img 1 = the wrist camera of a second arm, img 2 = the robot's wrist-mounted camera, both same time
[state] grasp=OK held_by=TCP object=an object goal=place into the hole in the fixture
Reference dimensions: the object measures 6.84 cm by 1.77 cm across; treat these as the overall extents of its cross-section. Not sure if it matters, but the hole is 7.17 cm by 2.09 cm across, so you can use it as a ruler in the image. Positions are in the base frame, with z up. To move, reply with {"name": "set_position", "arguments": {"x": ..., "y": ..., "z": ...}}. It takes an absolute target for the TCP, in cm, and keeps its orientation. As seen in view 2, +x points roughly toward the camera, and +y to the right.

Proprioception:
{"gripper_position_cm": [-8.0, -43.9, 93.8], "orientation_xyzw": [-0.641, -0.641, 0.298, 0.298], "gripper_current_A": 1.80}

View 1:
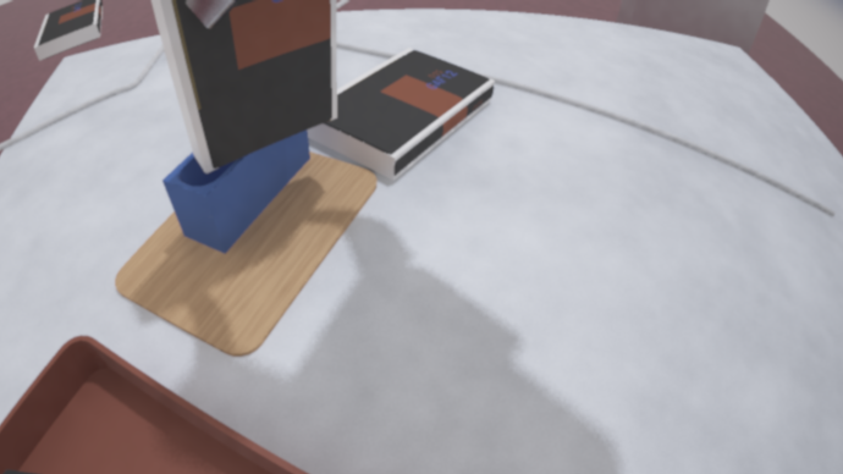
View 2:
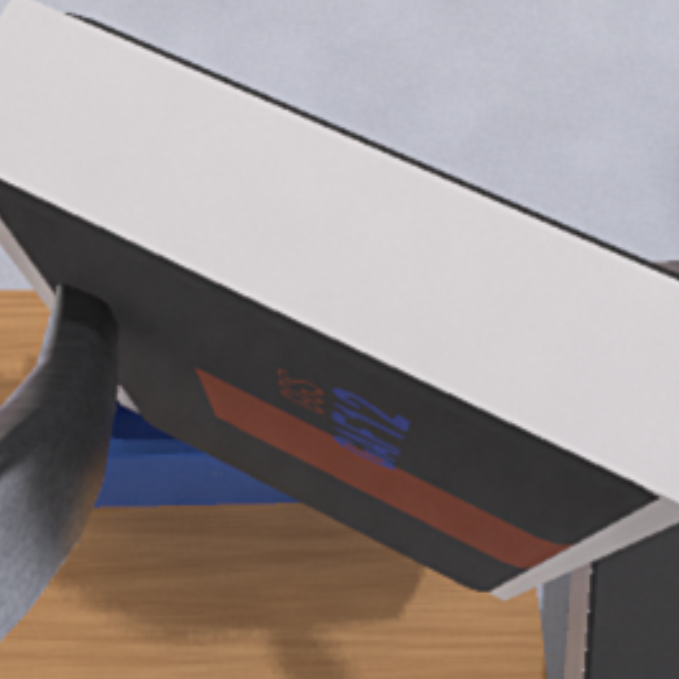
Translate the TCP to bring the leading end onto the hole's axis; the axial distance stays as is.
{"name": "set_position", "arguments": {"x": -9.4, "y": -44.5, "z": 93.8}}
